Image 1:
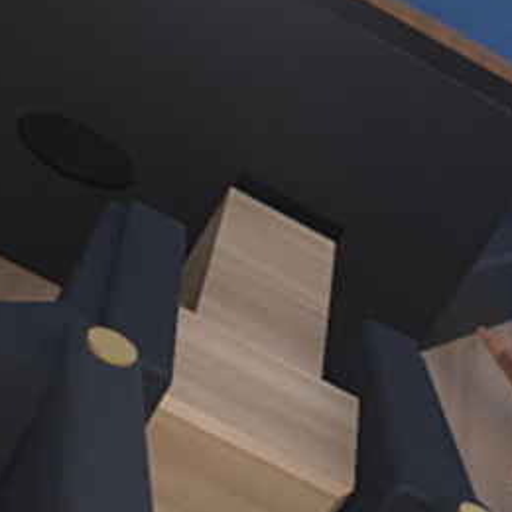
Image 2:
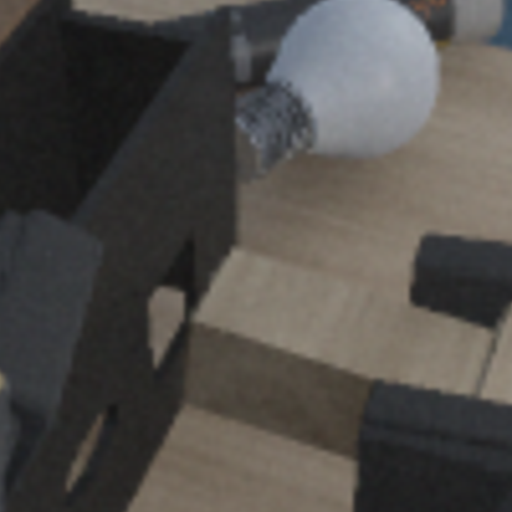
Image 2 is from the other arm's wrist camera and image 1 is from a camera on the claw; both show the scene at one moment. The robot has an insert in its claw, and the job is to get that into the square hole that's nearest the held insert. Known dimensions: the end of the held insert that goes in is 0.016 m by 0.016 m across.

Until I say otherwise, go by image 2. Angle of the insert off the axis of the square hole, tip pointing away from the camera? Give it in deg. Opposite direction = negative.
-5
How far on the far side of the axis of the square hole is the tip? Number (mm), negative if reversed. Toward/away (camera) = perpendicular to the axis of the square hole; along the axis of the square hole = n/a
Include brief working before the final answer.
Image 2: tip at [201, 323], square hole at [174, 311]
Image 1: tip at [255, 256], square hole at [264, 249]
Let g be the gap along the axis, d the offset away from image 2's camera, and s the offset downward in image 2
s ≈ 0.9 mm
In image 2 it looks 4.0 mm out along the axis: 0.95 g + 0.3 d = 4.0
In image 1 it looks 1.1 mm out along the axis: 0.36 g + 0.87 d + 0.34 s = 1.1
Solving: g = 4.5 mm, d = -1.0 mm
Final answer: -1.0
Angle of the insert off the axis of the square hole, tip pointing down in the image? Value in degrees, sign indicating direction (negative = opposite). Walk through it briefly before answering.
Tip at [201, 323]
20 mm back along its center line: [337, 368]
If it were straight, that would be at [339, 353]
The difference has a component of 14.6 px down in the image
At about 7.34 px/mm, that's 14.6 / 7.34 = 2.0 mm
Its back end leans asin(2.0 / 20) = 6° that way, so its tip points up in the image
Final answer: -6
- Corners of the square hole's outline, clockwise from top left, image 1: [240, 171], [345, 227], [287, 322], [184, 270]
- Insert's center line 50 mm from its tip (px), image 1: [207, 481]
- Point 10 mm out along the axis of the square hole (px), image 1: [262, 276]
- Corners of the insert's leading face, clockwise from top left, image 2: [223, 255], [213, 328], [178, 390], [187, 317]
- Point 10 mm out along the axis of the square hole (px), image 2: [241, 325]
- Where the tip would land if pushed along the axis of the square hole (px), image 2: [171, 316]
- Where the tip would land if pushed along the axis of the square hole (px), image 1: [256, 245]
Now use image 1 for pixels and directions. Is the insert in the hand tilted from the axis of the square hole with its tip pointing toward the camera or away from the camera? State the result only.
Toward
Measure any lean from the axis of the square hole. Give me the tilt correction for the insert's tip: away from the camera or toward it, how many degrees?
Away from the camera, 7°
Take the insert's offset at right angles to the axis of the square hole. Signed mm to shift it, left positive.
-1.1 mm
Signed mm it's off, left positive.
1.1 mm
